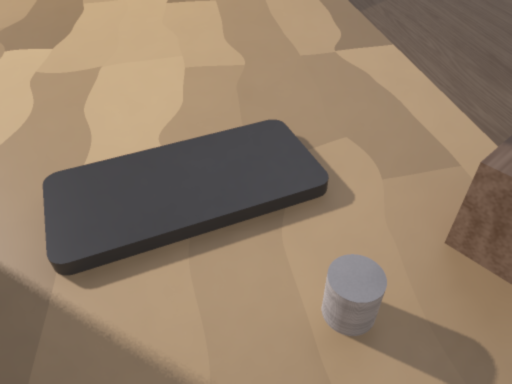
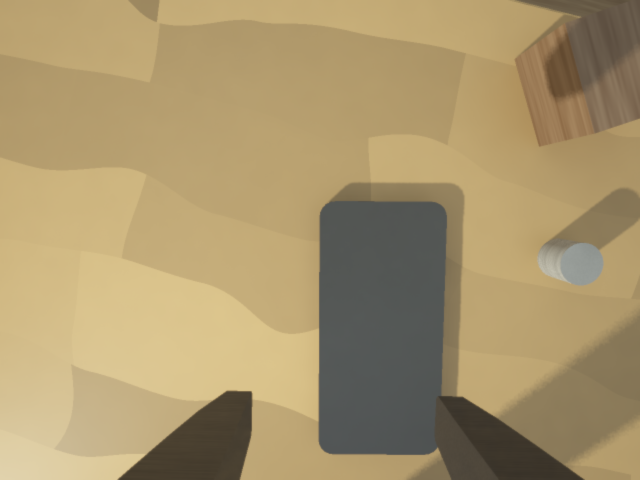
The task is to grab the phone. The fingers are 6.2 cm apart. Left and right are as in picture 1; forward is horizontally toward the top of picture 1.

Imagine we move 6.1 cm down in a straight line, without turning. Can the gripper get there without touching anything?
Yes
